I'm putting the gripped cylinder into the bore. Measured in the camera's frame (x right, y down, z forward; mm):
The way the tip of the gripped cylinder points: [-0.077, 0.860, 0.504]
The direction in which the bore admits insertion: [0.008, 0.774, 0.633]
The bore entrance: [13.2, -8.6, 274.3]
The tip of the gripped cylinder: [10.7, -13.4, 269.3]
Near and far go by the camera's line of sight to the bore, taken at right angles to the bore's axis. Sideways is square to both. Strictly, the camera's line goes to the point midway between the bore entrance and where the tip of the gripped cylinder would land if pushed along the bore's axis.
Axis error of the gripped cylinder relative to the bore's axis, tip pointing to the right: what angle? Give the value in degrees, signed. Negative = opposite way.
-4.5

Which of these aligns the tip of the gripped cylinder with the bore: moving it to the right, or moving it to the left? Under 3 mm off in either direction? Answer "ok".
ok

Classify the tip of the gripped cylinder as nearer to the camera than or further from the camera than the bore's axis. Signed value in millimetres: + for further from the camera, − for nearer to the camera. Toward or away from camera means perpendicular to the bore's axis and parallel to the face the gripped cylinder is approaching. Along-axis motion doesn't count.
-1

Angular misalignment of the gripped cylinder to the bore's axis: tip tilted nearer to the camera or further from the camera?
Nearer
